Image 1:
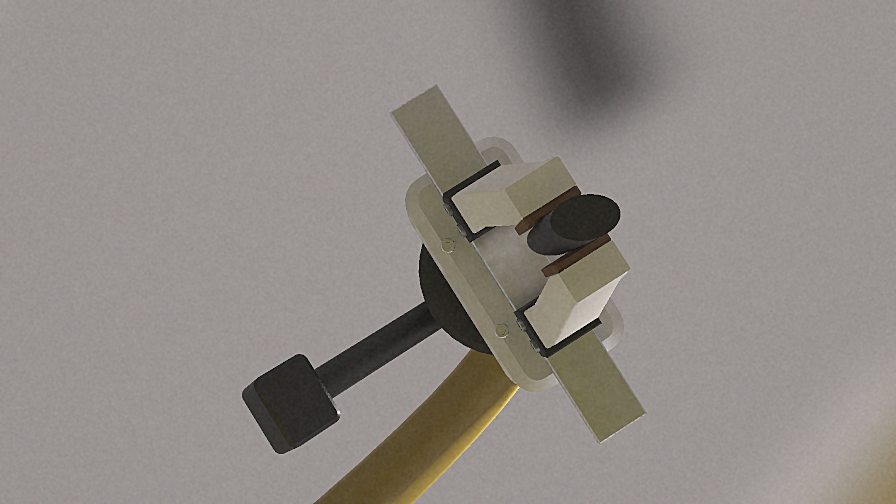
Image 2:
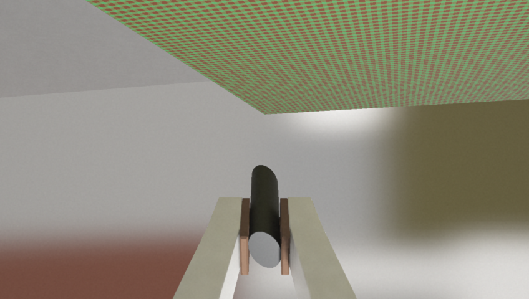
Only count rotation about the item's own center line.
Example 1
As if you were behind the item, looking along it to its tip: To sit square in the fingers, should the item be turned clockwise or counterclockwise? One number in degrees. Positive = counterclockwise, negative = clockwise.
-21.5
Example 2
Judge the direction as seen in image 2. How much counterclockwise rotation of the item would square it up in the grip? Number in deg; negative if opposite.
-21.5
